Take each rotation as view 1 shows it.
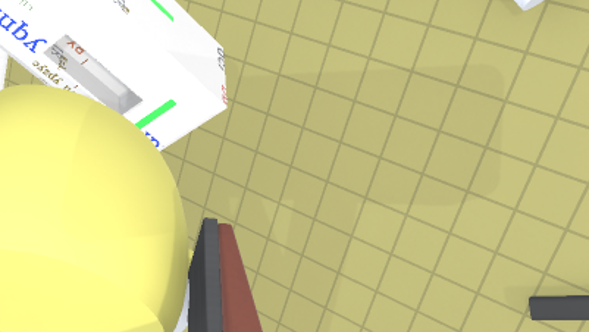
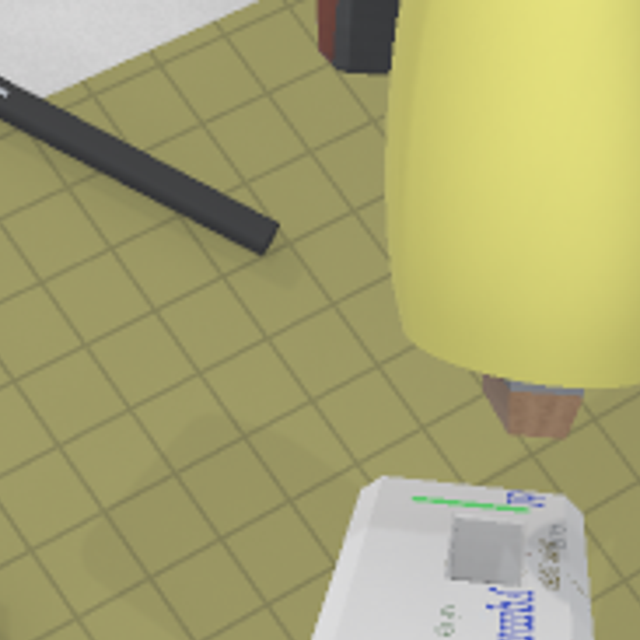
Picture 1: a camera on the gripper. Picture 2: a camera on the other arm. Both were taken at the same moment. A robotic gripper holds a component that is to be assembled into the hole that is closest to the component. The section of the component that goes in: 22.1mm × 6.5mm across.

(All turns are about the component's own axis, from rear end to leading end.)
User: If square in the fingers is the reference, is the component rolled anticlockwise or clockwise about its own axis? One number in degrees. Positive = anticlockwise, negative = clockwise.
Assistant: -31.4
